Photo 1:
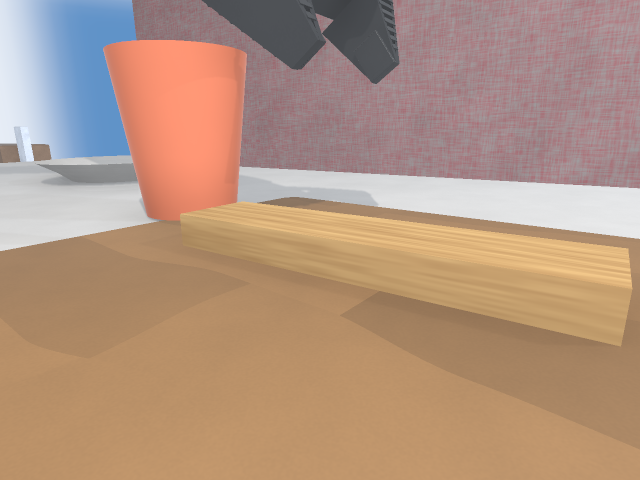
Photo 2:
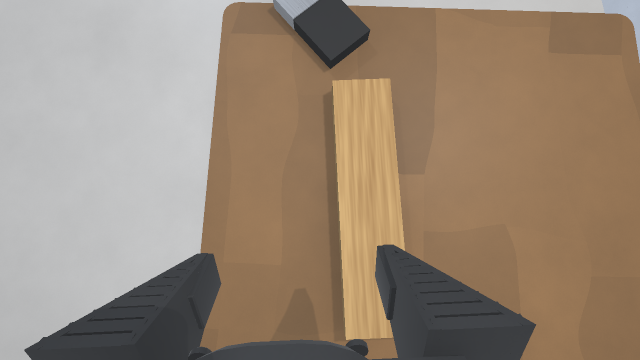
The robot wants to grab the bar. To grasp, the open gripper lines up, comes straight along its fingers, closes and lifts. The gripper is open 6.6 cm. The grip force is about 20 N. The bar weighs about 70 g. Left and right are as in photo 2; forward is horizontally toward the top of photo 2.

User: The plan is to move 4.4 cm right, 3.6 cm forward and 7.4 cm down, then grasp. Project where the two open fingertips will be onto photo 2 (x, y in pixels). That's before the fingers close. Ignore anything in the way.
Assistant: (321, 197) and (414, 193)

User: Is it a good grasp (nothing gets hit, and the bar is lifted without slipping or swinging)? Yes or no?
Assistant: Yes
